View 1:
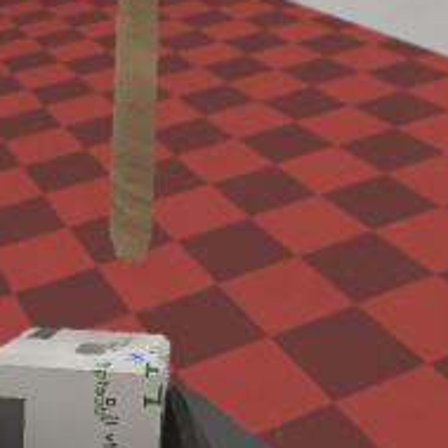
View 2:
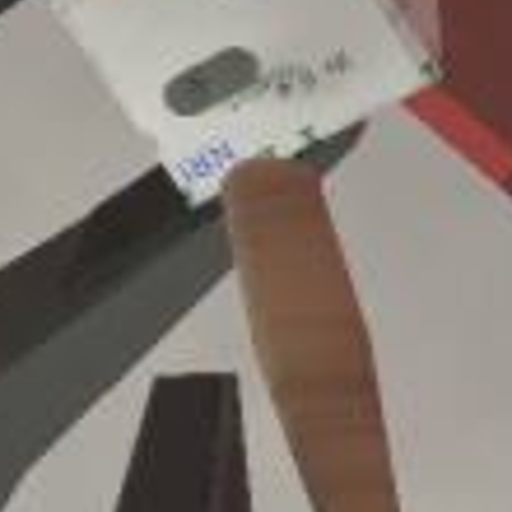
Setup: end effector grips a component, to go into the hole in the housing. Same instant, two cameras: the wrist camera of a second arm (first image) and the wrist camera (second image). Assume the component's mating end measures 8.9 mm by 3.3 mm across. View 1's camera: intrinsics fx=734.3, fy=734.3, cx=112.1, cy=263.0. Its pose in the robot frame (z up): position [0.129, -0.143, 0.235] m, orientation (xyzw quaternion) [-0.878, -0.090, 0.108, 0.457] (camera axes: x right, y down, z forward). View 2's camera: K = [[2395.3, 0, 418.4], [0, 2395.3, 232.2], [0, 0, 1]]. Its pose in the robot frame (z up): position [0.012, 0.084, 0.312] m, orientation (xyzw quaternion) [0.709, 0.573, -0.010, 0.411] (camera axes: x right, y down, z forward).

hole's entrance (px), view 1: (92,348)
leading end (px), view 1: (130,258)
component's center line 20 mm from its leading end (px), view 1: (134,130)
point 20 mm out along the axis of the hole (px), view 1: (98,213)
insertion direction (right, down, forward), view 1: [-0.05, 1.00, 0.06]
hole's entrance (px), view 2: (211,82)
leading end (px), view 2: (264,168)
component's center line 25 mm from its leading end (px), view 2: (294,278)
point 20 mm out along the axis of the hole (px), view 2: (197,180)
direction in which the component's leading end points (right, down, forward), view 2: [-0.15, -0.38, 0.91]
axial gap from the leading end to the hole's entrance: 13 mm
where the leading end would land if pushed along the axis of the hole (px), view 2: (270,103)
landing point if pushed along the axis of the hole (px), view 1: (125,346)
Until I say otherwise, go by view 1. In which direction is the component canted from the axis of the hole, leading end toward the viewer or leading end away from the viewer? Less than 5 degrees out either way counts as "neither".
toward
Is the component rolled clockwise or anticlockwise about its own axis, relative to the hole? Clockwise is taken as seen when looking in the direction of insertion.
clockwise
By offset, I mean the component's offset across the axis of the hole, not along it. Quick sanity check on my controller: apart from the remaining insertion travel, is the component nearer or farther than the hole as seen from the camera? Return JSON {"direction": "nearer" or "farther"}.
{"direction": "farther"}
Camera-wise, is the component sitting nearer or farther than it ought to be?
farther
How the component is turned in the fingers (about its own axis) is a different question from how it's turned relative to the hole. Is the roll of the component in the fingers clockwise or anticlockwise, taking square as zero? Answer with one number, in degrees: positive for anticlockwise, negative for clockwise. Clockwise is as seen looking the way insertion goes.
-3
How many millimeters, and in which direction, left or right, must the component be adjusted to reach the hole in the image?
5 mm, left
